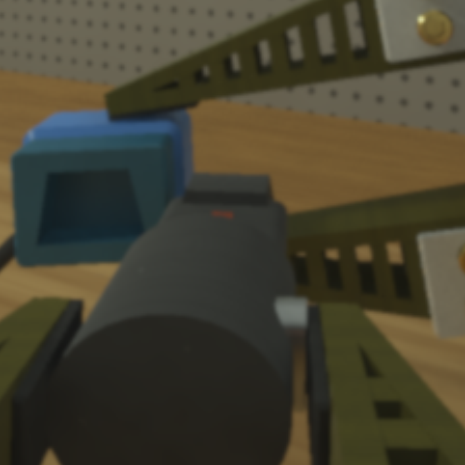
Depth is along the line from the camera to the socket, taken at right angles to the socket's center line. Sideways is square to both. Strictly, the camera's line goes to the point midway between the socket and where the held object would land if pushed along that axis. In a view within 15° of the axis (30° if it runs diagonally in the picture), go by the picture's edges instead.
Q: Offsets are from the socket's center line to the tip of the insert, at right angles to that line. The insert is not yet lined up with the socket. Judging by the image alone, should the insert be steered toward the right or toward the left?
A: Toward the left
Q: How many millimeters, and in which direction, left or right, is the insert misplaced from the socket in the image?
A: 20.1 mm, right
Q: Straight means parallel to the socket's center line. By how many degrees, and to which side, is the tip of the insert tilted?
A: 2° to the right
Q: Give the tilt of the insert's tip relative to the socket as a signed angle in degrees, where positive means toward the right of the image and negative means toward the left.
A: +2°
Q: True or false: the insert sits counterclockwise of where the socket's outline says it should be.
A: False.
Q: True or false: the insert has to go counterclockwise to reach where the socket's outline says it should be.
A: True.
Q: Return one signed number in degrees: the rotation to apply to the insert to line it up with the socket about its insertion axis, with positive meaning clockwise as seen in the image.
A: -4
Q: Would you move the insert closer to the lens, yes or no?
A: No
